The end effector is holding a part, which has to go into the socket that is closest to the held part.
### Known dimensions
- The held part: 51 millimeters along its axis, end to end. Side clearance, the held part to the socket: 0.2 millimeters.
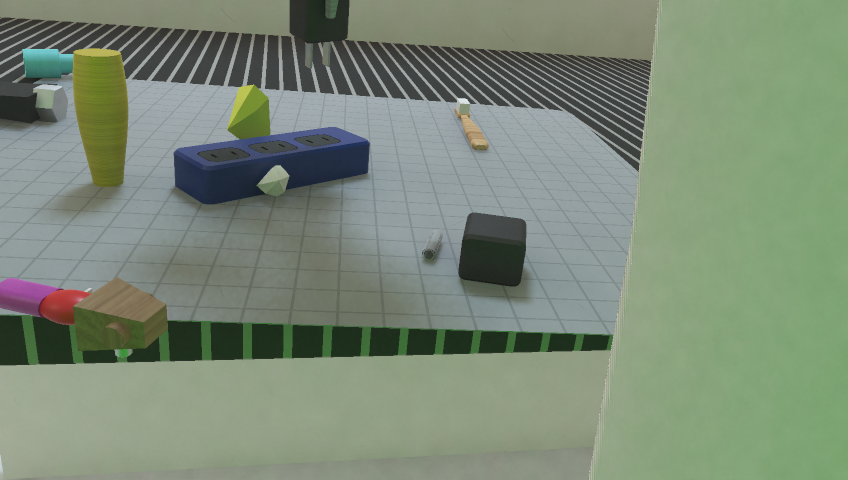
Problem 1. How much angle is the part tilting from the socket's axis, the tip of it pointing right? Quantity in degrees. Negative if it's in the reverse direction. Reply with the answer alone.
0
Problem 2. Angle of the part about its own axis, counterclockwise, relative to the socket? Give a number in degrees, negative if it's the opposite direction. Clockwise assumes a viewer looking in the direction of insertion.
-6
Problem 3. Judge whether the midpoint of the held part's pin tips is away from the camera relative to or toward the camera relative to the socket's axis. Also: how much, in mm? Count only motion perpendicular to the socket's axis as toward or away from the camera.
Unclear from this view: somewhere between 3.0 mm away and 14.0 mm away. I'd look again from closer, or from another side.
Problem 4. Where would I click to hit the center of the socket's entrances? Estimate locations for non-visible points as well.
x=317, y=140
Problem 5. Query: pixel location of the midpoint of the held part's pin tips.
x=317, y=66
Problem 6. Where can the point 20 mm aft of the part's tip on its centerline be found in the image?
x=318, y=35
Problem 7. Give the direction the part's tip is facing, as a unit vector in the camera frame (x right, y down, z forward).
[-0.11, 0.86, 0.50]
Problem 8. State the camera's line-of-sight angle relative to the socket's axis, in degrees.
74
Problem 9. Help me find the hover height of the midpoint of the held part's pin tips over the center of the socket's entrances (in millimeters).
45.8
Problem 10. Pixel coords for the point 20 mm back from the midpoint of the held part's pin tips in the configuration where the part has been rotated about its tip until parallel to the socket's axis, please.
x=318, y=34
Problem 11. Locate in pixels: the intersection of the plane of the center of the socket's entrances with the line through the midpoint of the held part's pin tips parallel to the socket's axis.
x=315, y=136
